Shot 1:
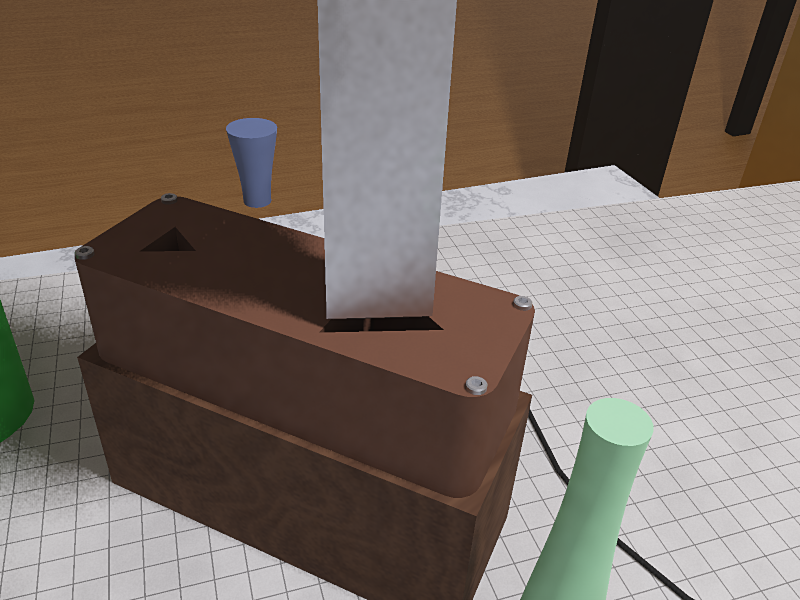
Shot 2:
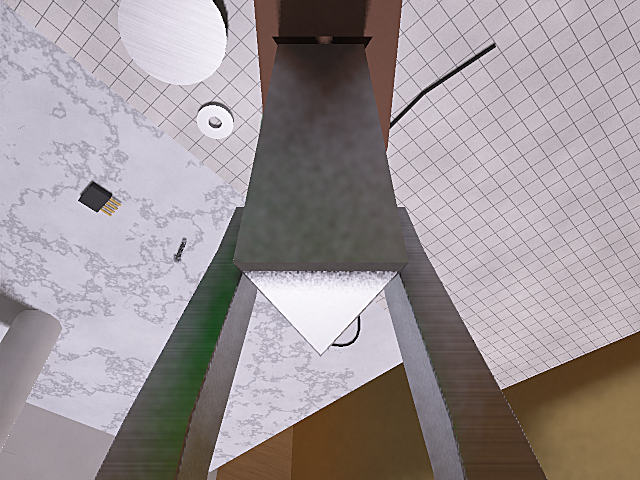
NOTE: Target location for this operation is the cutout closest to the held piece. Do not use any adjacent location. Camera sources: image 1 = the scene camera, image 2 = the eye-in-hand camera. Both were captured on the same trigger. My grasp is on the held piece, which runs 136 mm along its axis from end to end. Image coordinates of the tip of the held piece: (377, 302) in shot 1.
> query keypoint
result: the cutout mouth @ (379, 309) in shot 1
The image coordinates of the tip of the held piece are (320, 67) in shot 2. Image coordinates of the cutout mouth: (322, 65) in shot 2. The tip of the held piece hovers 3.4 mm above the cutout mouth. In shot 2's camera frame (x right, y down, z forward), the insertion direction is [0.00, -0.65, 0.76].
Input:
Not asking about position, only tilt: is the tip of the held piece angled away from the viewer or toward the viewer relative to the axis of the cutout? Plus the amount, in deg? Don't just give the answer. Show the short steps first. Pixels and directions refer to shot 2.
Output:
If it were straight, the held piece would be seen about 21° from end-on
It's seen about 20° from end-on
Its back end leans 21 - 20 = 1° toward the viewer, so its tip points away from the viewer
Final answer: Away, 1 deg
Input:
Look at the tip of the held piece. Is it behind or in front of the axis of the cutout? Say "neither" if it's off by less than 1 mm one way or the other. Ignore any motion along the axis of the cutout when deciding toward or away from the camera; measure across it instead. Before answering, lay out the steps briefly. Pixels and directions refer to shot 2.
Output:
Shot 2: tip at (320, 67), cutout at (322, 65)
Shot 1: tip at (377, 302), cutout at (379, 309)
Let g be the gap along the axis, d the offset away from shot 2's camera, and s the offset to the right in shot 2
s ≈ -0.6 mm
In shot 2 it looks 0.7 mm out along the axis: 0.35 g + 0.94 d = 0.7
In shot 1 it looks 2.5 mm out along the axis: 0.8 g - 0.25 d + 0.55 s = 2.5
Solving: g = 3.4 mm, d = -0.5 mm
Final answer: neither
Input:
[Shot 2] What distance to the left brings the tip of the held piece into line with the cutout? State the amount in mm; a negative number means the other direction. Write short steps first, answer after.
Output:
Tip at (320, 67), cutout at (322, 65)
Gap along the axis ≈ 3.4 mm
Pushed straight in, it lands at (320, 64)
Its miss has a component of 1.5 px to the left
Scale that way ≈ 2.31 px/mm
Offset = 1.5 / 2.31 = 0.6 mm
Final answer: -0.6
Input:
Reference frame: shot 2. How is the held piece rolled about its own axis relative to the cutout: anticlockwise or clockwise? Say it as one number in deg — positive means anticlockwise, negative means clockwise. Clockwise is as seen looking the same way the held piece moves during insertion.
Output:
0
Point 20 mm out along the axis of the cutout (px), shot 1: (381, 261)
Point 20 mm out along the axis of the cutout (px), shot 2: (322, 84)
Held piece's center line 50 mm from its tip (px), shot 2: (320, 119)
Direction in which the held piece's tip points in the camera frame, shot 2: [0.00, -0.64, 0.77]
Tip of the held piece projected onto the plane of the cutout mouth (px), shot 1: (377, 309)
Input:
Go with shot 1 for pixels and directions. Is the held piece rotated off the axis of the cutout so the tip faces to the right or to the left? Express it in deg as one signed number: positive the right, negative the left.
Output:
1
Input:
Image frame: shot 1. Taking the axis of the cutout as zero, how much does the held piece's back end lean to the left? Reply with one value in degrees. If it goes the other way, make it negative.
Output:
1
